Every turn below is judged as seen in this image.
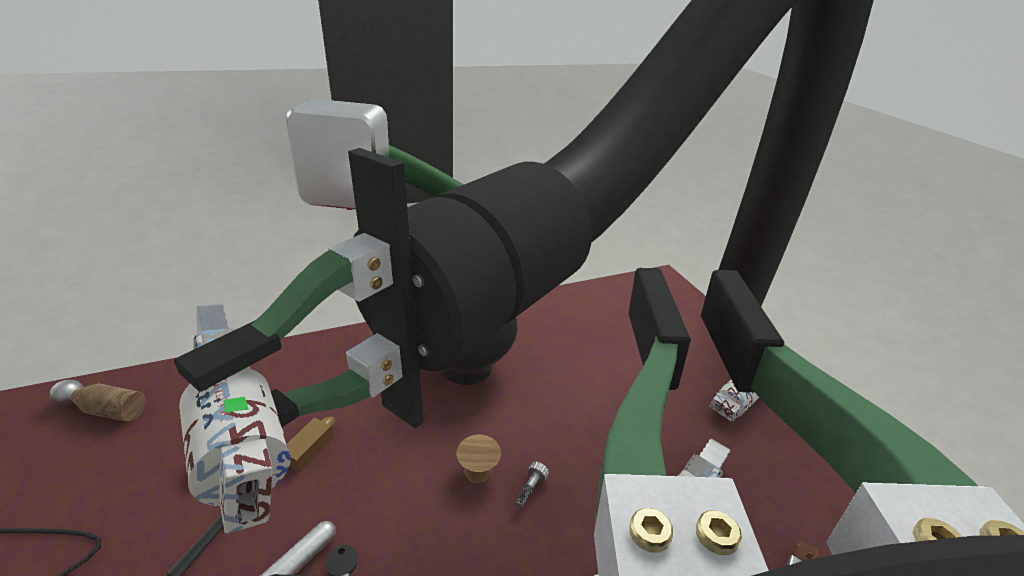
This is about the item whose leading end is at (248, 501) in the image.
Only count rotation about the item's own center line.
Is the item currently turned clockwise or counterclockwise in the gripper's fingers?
Clockwise
